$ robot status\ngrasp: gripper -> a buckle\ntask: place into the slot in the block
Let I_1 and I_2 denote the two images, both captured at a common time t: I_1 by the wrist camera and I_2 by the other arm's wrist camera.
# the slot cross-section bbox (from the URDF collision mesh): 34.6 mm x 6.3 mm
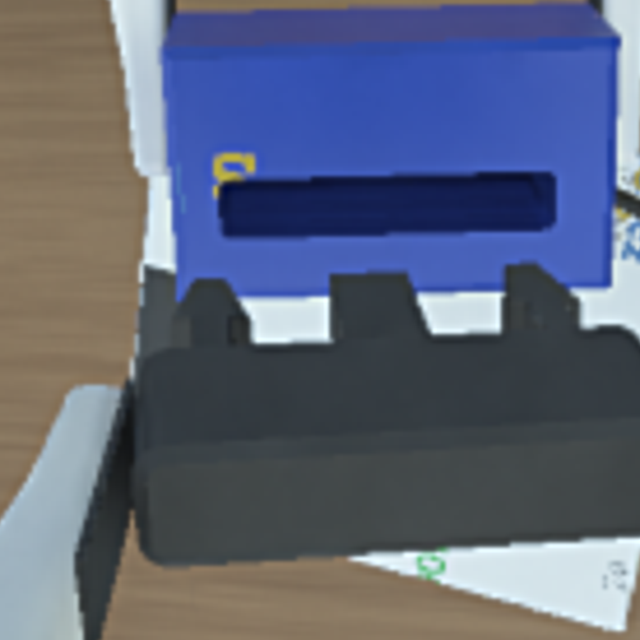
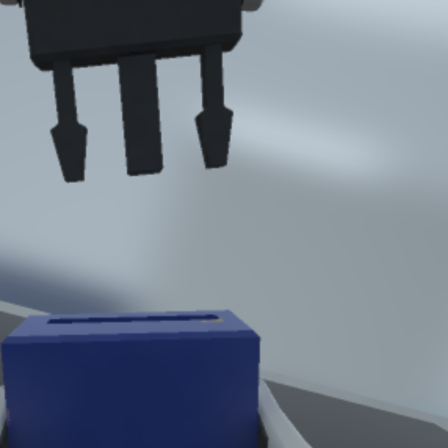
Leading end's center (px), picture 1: (367, 302)
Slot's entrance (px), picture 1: (388, 205)
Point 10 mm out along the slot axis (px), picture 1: (392, 232)
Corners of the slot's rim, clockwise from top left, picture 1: (216, 180), (557, 170), (555, 230), (220, 240)
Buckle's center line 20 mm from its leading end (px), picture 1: (393, 385)
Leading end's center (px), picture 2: (145, 174)
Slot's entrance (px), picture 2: (132, 319)
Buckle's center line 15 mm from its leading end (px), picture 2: (138, 88)
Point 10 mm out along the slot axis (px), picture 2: (131, 269)
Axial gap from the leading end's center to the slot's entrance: 28 mm
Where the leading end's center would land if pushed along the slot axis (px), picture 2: (147, 317)
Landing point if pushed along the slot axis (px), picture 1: (359, 216)
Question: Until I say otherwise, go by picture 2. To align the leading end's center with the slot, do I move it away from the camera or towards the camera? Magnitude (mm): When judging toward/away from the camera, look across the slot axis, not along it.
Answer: 1 mm towards
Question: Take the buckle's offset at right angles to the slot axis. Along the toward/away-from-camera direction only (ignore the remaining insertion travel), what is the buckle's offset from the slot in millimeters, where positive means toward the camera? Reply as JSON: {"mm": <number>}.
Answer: {"mm": -1}
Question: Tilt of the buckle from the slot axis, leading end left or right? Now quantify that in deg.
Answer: 4 deg right
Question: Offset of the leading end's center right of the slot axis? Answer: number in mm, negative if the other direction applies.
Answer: 3
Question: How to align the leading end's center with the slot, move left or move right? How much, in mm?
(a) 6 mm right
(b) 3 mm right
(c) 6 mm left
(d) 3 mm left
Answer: d
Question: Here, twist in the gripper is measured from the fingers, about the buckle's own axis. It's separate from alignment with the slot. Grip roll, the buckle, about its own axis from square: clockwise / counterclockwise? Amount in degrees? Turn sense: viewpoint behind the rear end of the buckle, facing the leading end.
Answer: 0 deg
